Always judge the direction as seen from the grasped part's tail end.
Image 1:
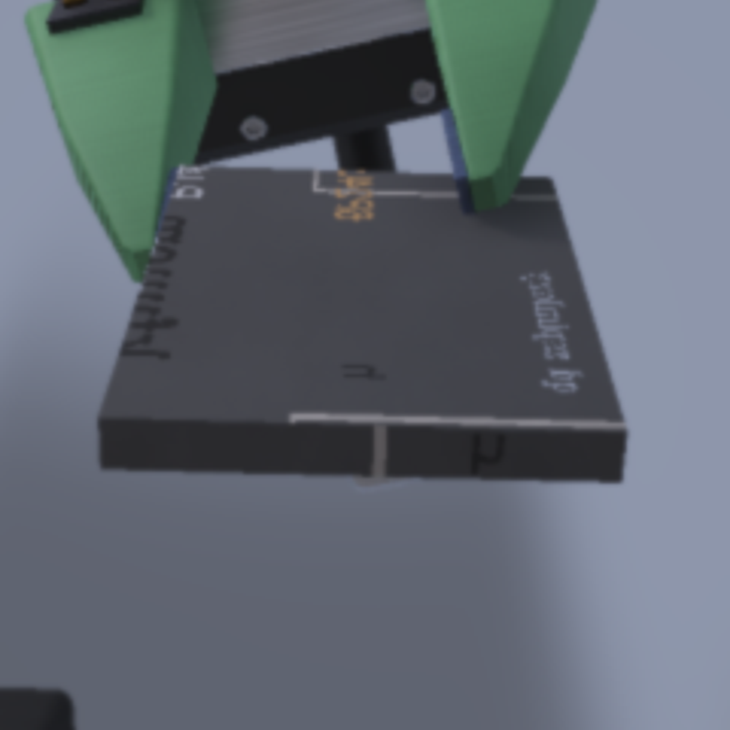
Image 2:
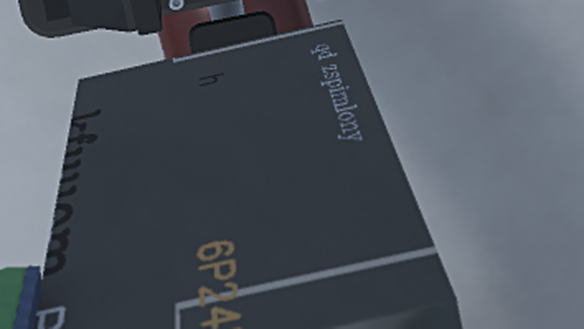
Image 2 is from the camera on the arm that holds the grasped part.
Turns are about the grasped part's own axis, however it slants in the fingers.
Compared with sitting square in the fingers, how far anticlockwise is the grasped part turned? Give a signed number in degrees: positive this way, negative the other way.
14.1

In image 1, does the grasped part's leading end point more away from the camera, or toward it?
Toward
